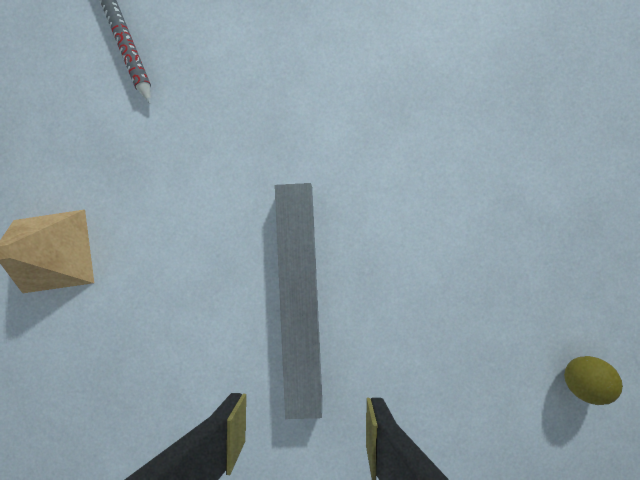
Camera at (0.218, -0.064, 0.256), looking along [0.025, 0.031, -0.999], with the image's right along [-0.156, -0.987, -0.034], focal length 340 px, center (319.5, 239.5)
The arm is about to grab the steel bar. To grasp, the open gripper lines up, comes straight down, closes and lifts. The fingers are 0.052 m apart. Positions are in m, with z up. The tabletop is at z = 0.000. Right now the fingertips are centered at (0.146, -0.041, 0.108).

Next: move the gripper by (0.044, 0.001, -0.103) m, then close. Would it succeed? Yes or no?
Yes

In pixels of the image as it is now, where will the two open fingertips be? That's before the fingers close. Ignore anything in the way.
(271, 288) and (341, 290)

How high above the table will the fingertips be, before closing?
0.005 m

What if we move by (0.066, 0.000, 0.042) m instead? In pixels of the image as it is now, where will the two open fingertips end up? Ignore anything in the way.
(180, 274) and (345, 277)

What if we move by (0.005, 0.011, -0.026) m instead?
(236, 385) and (337, 388)

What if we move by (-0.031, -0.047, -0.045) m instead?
(356, 421) and (450, 424)

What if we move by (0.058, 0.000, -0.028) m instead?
(242, 278) and (342, 280)

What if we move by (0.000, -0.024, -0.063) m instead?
(310, 360) and (395, 363)
